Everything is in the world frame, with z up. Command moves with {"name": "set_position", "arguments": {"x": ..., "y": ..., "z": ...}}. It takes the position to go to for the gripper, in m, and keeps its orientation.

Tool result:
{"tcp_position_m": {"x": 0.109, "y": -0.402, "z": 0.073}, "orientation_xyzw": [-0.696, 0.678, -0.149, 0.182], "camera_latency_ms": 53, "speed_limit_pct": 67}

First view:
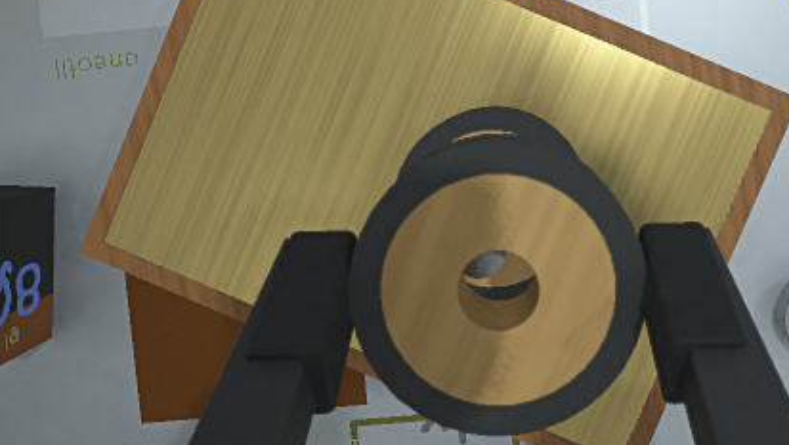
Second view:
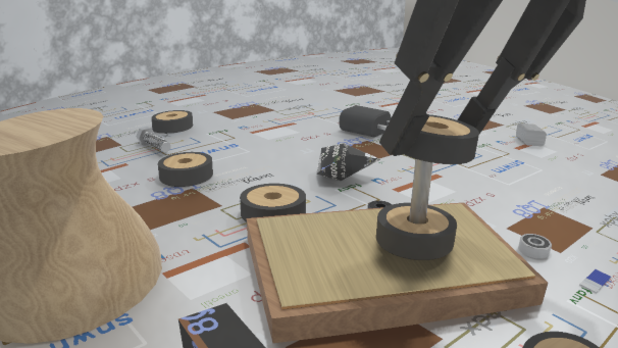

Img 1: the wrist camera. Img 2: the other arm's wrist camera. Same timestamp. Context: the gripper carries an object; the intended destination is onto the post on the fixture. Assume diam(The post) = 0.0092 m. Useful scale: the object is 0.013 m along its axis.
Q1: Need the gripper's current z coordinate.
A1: 0.073
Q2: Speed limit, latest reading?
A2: 67%
